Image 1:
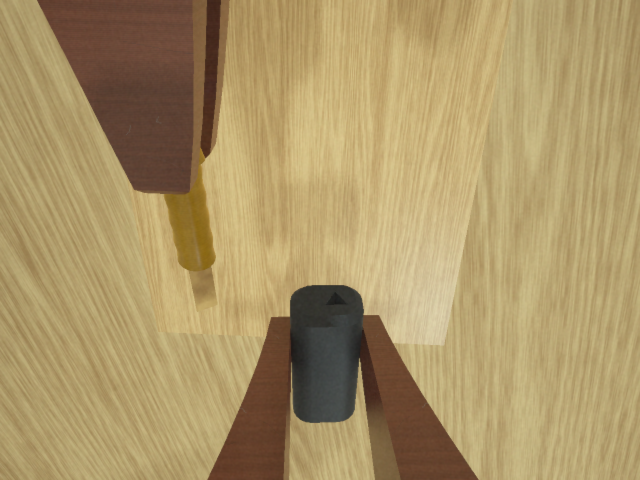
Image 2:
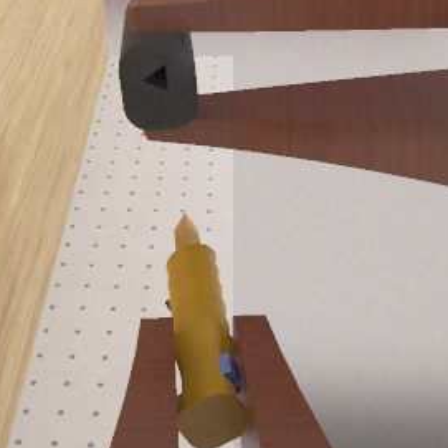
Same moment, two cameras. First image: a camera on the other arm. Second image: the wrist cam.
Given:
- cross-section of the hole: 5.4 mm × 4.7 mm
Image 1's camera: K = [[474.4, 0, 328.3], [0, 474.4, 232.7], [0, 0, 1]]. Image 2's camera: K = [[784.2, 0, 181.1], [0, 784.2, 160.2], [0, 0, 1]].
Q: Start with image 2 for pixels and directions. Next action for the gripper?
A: Roll the held part 26.4° clockwise, as seen from its back end. Move the held part 3.9 mm left and 31.2 mm closer to the camera. Then slide it straight in.
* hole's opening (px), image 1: (336, 299)
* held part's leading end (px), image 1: (205, 304)
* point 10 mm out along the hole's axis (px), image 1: (337, 268)
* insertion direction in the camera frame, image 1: [-0.02, 0.82, 0.58]
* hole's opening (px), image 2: (158, 79)
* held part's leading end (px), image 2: (185, 223)
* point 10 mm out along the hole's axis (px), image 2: (158, 98)
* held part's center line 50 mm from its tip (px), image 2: (208, 392)
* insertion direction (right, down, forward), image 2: [-0.03, -0.43, 0.90]
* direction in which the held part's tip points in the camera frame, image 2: [-0.06, -0.43, 0.90]
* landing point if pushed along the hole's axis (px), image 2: (185, 220)
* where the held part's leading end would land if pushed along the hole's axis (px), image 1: (206, 308)
